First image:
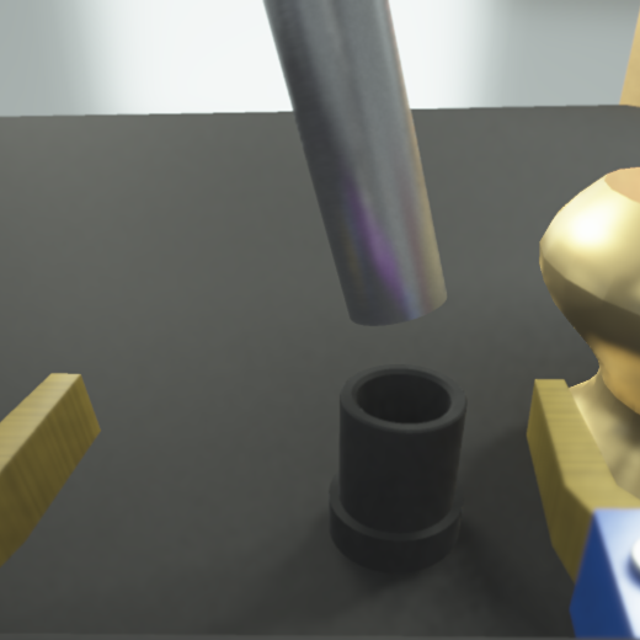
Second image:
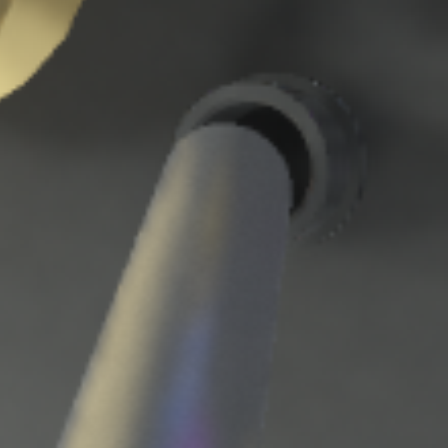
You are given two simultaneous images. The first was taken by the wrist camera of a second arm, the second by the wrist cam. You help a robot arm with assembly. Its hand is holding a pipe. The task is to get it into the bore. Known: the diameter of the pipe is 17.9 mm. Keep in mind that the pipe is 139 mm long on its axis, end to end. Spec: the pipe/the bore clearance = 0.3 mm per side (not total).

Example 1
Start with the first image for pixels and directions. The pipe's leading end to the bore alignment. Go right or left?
right

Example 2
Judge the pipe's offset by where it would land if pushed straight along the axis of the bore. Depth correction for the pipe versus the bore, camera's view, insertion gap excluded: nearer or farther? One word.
nearer

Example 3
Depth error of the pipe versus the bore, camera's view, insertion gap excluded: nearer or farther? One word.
farther

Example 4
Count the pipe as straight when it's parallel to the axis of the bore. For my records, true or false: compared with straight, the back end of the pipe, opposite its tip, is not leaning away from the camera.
False

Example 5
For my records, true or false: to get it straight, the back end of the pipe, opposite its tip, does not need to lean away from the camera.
True

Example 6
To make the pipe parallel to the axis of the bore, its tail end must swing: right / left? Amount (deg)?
16° right

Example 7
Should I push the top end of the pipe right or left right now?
Right

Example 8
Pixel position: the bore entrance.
[404, 394]

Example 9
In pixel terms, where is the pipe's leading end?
[398, 305]

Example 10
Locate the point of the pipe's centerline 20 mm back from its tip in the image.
[371, 192]

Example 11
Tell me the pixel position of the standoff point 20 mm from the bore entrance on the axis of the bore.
[411, 297]

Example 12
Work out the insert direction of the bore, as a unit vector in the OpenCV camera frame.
[-0.08, 0.87, 0.49]

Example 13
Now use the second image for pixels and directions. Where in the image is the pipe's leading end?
[226, 190]

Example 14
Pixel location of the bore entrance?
[249, 167]

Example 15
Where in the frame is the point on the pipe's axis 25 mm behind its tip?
[211, 252]

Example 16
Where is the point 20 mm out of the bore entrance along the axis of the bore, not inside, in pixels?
[222, 170]

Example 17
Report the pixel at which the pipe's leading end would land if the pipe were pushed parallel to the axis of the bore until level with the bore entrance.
[250, 186]

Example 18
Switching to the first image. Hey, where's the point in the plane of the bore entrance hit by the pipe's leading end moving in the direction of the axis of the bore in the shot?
[392, 389]
